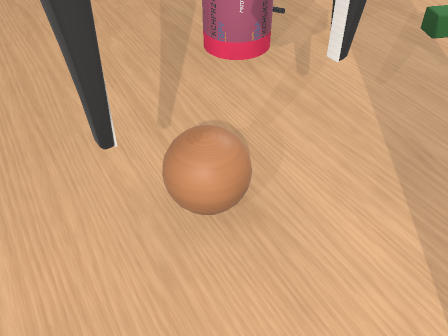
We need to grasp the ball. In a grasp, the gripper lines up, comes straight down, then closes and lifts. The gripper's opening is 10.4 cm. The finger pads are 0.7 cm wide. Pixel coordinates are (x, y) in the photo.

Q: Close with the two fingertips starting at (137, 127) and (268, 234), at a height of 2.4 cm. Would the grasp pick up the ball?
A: Yes
